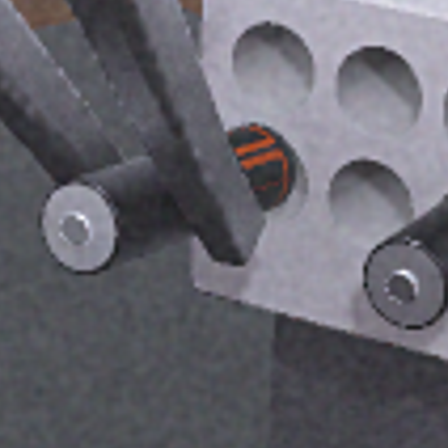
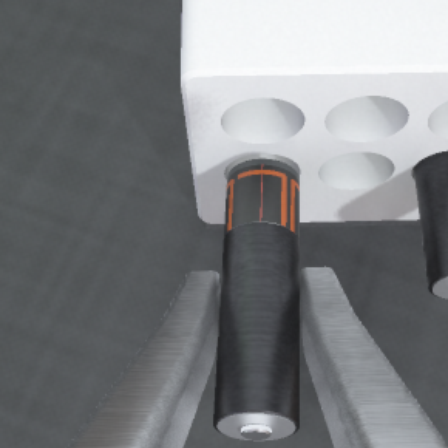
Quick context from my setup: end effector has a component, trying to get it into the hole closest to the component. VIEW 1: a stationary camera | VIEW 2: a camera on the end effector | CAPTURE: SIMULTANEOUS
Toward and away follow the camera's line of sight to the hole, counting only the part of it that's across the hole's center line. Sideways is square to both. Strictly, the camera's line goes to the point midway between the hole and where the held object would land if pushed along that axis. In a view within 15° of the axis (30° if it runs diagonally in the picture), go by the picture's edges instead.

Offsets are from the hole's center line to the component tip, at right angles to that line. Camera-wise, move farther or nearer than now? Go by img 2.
Farther

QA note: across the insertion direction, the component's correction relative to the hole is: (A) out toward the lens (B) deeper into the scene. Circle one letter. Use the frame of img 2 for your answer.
B

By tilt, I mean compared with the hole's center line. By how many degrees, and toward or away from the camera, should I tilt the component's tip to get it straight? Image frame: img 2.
5.9 degrees, toward the camera.

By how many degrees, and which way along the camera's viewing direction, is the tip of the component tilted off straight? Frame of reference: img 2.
5.9° away from the camera

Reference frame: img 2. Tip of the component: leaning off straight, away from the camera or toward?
Away

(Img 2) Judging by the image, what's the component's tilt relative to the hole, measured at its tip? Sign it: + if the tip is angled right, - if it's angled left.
2.8°
